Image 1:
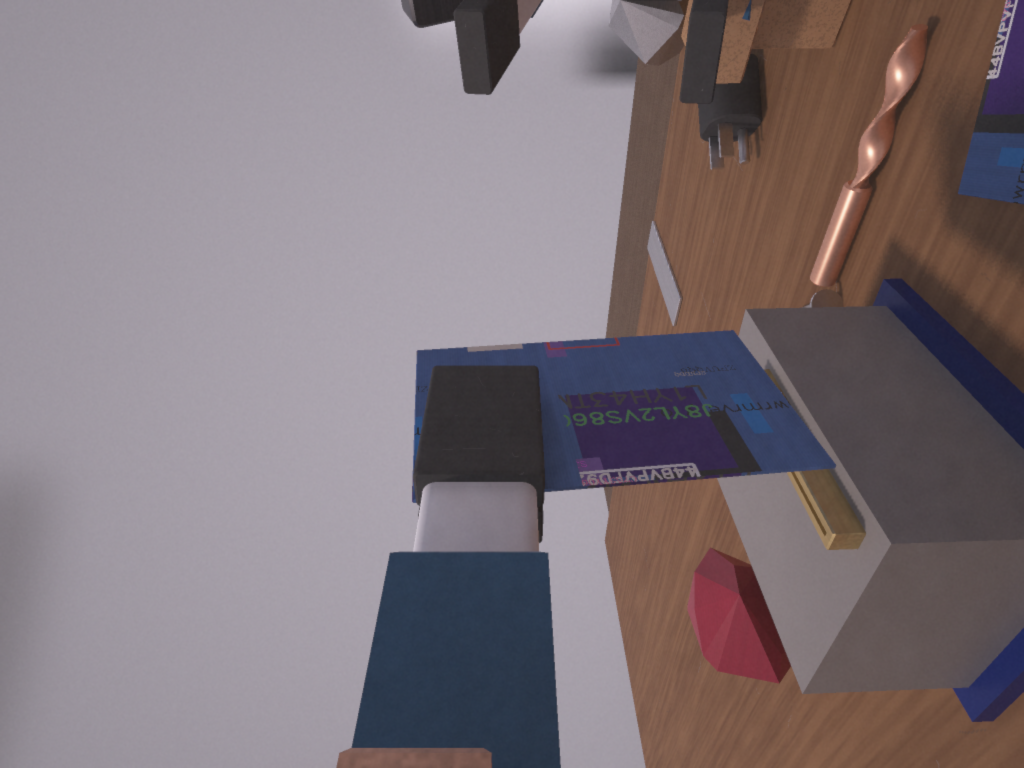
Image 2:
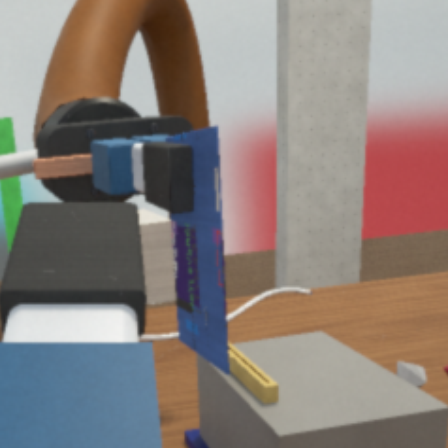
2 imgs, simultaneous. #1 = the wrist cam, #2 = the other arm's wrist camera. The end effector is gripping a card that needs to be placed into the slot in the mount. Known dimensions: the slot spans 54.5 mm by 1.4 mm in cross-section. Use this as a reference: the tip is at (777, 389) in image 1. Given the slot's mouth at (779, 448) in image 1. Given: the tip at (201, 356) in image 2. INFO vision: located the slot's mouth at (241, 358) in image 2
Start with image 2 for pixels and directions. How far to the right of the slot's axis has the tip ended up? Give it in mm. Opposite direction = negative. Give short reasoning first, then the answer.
Tip at (201, 356), slot at (241, 358)
Gap along the axis ≈ 4.4 mm
Pushed straight in, it lands at (202, 366)
Its miss has a component of 39.6 px to the left
Scale that way ≈ 2.48 px/mm
Offset = 39.6 / 2.48 = 16.0 mm
Answer: -16.0

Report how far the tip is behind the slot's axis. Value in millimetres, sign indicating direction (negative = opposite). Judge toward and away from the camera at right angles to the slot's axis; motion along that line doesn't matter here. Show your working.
Image 2: tip at (201, 356), slot at (241, 358)
Image 1: tip at (777, 389), slot at (779, 448)
Let g be the gap along the axis, d the offset away from image 2's camera, and s the offset to the right in image 2
s ≈ -15.9 mm
In image 2 it looks 1.1 mm out along the axis: 0.93 g + 0.36 d + 0.01 s = 1.1
In image 1 it looks -13.9 mm across the axis (down is positive): 0.9 d + 0.43 s = -13.9
Solving: g = 4.4 mm, d = -7.8 mm
Answer: -7.8

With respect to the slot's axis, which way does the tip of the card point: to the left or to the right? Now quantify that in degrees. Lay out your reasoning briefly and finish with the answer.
Tip at (201, 356)
50 mm back along its center line: (194, 230)
If it were straight, that would be at (196, 231)
The difference has a component of 2.6 px to the left
At about 2.65 px/mm, that's 2.6 / 2.65 = 1.0 mm
Its tail end leans asin(1.0 / 50) = 1° that way, so its tip points to the right
Answer: 1 degree right

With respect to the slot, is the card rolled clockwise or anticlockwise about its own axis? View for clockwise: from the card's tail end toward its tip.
Anticlockwise

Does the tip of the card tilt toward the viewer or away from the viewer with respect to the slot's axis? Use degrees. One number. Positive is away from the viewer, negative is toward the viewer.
-4

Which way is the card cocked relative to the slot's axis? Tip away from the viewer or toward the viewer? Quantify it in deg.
4 degrees toward
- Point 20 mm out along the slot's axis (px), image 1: (701, 450)
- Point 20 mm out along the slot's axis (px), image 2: (240, 312)
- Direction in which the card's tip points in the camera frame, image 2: [0.09, 0.96, 0.25]
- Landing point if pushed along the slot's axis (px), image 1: (796, 388)
